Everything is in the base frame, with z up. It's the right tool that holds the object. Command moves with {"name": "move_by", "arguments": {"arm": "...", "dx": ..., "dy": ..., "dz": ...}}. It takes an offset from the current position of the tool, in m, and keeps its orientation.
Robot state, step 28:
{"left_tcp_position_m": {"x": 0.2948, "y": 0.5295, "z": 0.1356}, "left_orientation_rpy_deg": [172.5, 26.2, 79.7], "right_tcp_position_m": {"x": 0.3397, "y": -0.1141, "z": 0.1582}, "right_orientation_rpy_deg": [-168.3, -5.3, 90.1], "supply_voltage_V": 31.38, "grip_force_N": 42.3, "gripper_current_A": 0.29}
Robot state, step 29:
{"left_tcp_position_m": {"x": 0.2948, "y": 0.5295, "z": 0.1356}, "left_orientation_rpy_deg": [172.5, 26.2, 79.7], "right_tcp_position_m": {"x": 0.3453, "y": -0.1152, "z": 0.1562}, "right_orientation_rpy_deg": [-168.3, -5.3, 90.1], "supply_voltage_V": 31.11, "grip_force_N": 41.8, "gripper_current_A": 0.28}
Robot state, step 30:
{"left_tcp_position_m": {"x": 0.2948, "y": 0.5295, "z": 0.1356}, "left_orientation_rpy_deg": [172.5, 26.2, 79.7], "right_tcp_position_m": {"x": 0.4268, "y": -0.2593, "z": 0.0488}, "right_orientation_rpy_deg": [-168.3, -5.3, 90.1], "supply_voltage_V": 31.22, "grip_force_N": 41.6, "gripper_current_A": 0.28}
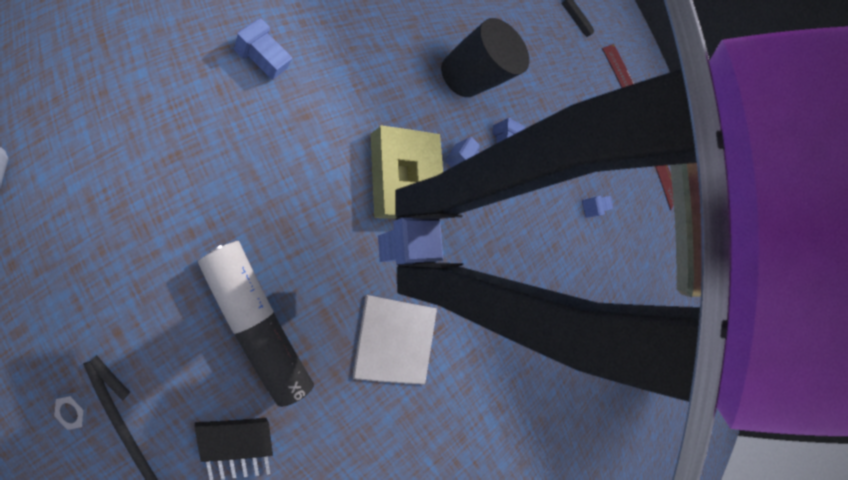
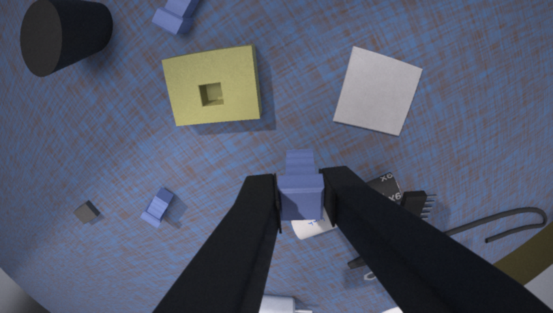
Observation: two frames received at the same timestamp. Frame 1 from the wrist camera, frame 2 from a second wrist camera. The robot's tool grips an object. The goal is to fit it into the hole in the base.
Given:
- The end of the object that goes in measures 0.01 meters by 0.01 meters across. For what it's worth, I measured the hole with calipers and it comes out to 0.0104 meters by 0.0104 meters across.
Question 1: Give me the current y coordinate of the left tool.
0.5295 m

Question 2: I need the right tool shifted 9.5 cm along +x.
{"name": "move_by", "arguments": {"arm": "right", "dx": 0.0950, "dy": 0.0000, "dz": 0.0000}}

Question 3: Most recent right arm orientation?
[-168.3, -5.3, 90.1]
